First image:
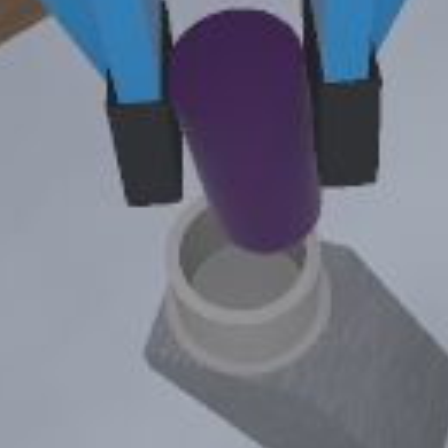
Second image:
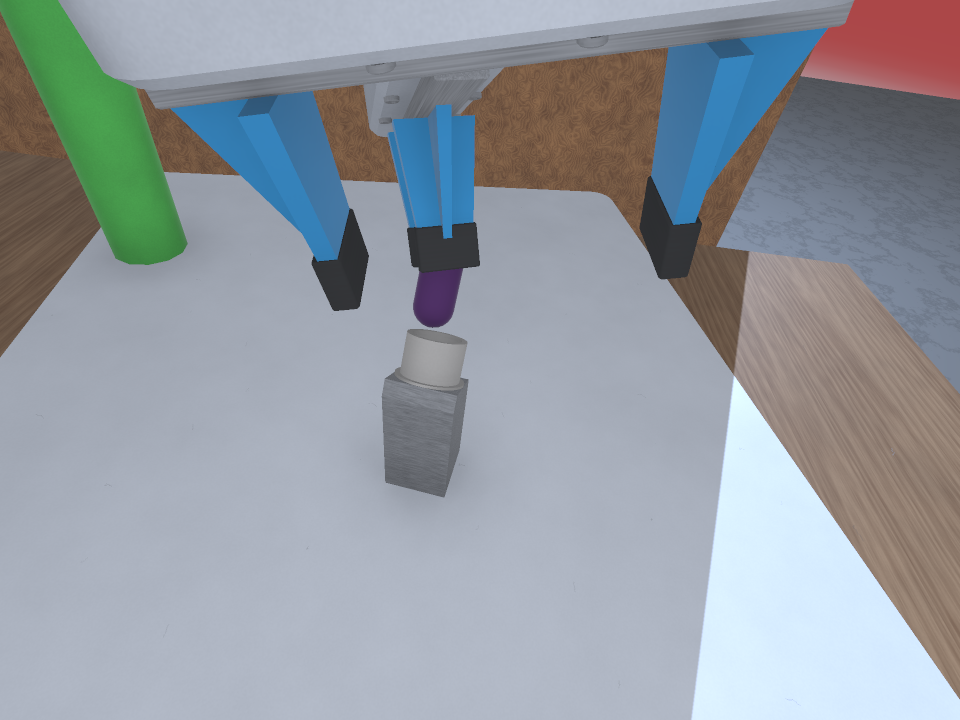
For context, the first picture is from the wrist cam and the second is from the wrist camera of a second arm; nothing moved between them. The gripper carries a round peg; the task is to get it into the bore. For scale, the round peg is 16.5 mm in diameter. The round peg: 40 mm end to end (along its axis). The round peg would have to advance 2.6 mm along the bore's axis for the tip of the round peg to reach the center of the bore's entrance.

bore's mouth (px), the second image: (437, 336)
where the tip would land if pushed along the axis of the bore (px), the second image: (428, 332)
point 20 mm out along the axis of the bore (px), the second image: (447, 286)
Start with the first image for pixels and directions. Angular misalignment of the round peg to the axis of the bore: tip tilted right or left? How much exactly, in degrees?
5.0° right
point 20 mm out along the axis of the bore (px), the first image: (234, 186)
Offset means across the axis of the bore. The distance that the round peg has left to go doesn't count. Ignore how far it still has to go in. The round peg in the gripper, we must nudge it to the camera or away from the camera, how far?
To the camera, 3.0 mm.
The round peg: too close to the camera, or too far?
Too far
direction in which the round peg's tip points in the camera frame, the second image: [-0.23, 0.93, 0.30]
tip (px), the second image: (429, 326)
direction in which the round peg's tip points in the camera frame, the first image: [0.17, 0.36, 0.92]
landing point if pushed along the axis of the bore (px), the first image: (272, 232)
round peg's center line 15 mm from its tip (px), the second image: (437, 290)
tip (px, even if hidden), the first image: (272, 224)
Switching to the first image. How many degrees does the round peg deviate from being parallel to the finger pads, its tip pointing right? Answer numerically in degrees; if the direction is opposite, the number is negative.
5.0
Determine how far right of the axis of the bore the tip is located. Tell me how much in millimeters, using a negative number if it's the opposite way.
5.0
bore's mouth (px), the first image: (242, 252)
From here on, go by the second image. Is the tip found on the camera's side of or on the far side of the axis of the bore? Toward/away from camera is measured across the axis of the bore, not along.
far side
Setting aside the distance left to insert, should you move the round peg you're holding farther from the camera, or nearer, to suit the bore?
Nearer
